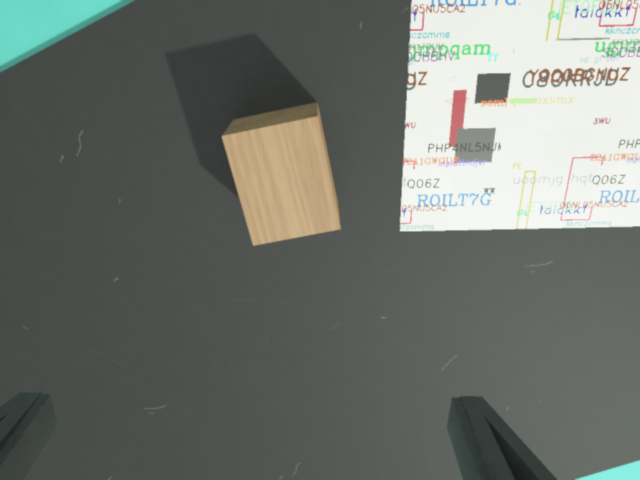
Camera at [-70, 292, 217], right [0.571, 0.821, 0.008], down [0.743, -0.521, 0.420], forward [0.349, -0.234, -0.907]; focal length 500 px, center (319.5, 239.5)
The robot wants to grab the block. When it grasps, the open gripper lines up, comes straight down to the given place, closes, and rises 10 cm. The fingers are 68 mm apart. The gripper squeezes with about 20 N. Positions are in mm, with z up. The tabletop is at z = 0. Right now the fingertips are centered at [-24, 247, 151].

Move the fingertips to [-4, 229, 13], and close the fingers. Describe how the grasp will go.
A finger catches its edge, and pushes it aside.
